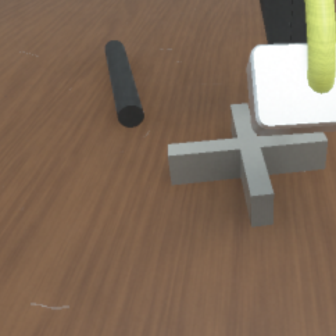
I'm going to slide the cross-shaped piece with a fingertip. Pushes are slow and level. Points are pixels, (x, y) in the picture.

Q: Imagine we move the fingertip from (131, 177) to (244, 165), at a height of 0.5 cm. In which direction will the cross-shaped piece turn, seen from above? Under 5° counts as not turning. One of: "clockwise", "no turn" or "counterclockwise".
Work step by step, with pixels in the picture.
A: In the picture, it goes mostly right.
The center of mass is at (249, 157). Projected to the push's height, it's at (249, 165).
The push's line passes through the center of mass.
Pushing right, through the center of mass, slides it with almost no turn.
Answer: no turn
